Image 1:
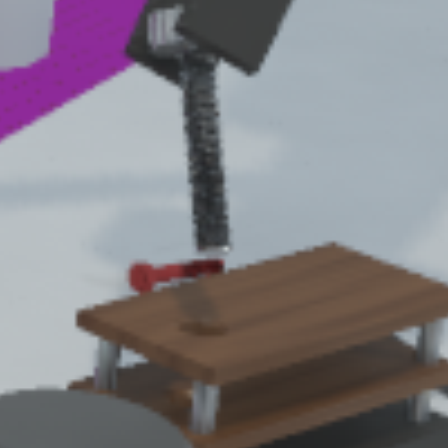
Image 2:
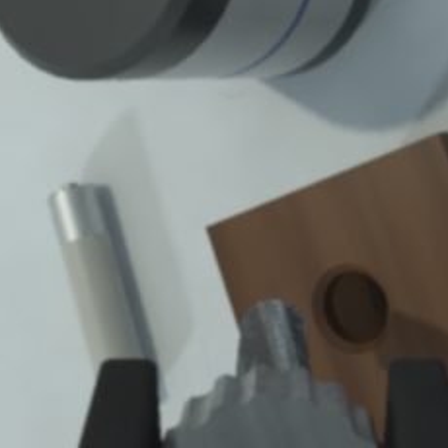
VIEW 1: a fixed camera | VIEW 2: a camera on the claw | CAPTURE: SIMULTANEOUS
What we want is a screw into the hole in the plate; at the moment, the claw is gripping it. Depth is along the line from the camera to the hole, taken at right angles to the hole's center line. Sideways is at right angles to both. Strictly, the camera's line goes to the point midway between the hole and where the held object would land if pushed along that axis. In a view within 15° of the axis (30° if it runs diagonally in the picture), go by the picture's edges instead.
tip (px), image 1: x=213, y=251
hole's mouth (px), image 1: x=201, y=326
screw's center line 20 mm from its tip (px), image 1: x=205, y=160
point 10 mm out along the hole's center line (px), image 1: x=206, y=283
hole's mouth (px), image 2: x=351, y=308
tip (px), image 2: x=273, y=331
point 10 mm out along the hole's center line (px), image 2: x=316, y=322
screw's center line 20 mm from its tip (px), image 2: x=273, y=384
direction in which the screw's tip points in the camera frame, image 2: [-0.01, 0.02, 1.00]
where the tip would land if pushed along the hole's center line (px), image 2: x=341, y=305
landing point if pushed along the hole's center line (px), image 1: x=203, y=329

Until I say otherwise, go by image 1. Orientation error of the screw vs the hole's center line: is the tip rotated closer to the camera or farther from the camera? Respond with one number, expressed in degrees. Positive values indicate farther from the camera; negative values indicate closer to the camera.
-27

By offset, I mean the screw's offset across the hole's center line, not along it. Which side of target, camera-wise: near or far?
Near.

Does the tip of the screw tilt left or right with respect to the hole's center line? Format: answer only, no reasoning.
right

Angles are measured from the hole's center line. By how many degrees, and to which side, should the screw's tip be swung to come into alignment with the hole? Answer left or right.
12 degrees, left

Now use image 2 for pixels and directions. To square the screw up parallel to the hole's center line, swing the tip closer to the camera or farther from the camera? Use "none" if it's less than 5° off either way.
closer

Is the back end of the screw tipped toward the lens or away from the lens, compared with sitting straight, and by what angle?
Toward the lens, 26°
